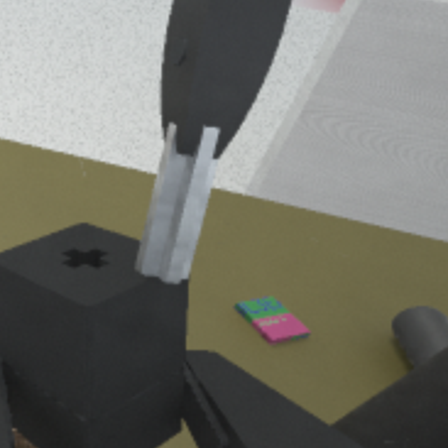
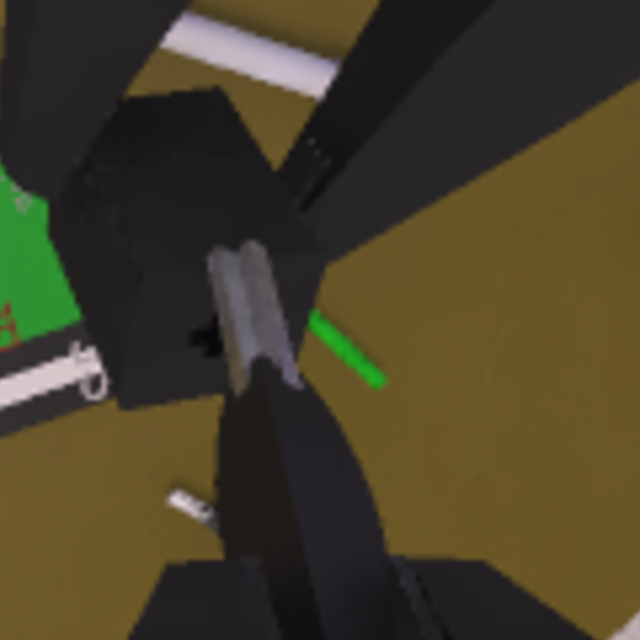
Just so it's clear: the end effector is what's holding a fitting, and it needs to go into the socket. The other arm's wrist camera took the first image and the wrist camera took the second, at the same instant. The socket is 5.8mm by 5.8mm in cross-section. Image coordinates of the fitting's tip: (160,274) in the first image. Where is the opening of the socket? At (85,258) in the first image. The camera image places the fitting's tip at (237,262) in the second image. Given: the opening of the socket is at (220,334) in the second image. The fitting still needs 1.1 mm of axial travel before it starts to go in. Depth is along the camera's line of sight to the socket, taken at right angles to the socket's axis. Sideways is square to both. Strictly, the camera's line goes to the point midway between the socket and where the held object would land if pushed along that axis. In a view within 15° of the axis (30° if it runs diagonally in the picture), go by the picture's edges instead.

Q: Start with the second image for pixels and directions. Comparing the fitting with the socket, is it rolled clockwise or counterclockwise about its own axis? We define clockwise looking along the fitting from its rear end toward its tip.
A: clockwise
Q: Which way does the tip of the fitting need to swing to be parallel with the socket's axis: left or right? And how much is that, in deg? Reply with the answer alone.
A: 11 degrees left
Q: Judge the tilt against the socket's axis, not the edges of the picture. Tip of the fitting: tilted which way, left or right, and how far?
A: 11° to the right
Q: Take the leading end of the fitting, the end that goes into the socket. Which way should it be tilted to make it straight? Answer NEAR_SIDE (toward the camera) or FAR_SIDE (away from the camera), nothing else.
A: NEAR_SIDE
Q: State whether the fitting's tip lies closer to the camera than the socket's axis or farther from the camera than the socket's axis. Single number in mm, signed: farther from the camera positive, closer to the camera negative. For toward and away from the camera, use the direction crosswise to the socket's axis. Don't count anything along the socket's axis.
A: -9.1
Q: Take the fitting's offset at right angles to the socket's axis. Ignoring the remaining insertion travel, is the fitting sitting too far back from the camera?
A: No.
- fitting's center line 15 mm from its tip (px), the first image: (196,133)
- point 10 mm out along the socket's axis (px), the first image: (84,177)
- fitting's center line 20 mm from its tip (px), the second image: (281,451)
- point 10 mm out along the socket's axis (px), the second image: (265,422)
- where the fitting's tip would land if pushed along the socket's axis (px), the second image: (231,252)
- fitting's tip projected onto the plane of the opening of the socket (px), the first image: (160,284)
